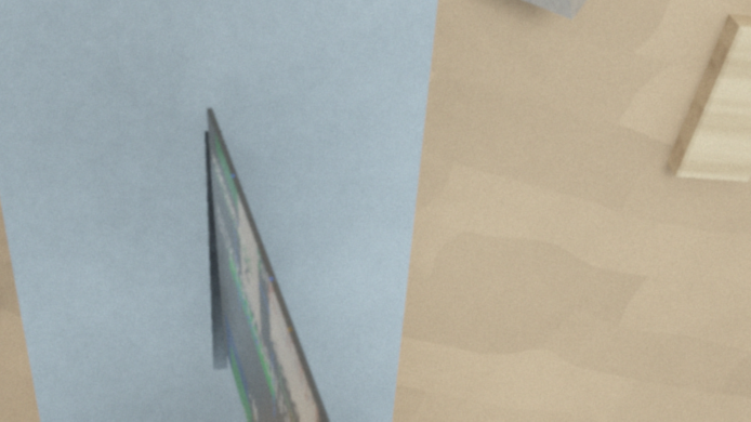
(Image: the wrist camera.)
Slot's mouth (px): (217, 260)

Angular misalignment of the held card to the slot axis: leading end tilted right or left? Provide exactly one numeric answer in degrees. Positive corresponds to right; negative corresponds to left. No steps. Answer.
-11

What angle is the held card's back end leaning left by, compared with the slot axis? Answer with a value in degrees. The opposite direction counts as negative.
-11
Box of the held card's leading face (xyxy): [206, 114, 228, 340]
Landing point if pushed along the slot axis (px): (218, 226)

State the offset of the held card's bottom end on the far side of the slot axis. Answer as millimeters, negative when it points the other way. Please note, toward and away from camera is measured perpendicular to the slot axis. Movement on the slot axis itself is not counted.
-7.9

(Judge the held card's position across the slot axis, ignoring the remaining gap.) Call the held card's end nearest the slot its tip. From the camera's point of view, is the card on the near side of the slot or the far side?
The near side.

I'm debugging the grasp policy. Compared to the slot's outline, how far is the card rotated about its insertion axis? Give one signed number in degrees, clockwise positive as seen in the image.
-2°

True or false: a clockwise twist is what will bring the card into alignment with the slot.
True
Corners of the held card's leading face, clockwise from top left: (206, 114), (212, 114), (228, 339), (224, 340)
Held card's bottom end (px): (218, 236)
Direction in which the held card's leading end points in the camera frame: [-0.32, -0.56, 0.76]

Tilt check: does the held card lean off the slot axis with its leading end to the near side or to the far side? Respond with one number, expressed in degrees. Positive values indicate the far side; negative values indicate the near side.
-1
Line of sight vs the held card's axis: 42°
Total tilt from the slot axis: 11°
